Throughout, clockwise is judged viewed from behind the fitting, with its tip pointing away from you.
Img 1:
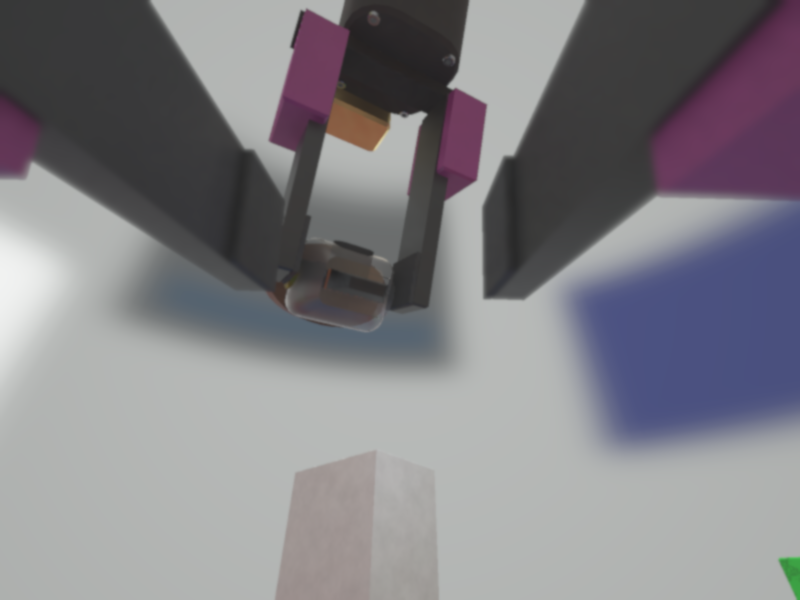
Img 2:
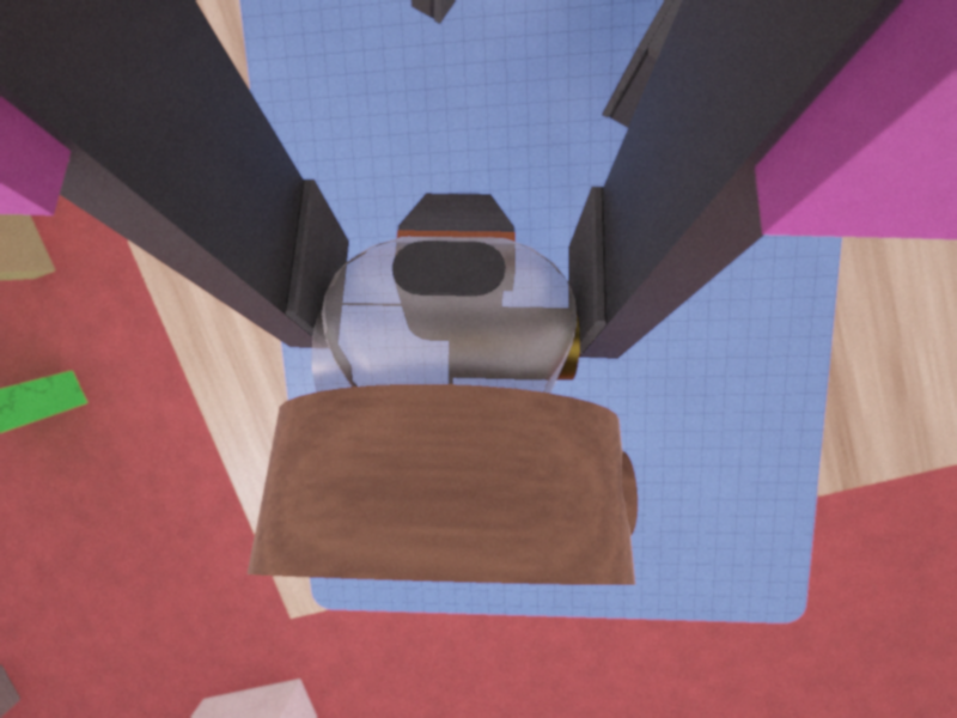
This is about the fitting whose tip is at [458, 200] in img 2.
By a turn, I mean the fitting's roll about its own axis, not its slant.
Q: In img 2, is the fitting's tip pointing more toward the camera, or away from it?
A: away
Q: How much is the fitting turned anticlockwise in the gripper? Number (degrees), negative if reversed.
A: 0
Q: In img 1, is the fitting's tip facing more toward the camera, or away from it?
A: toward
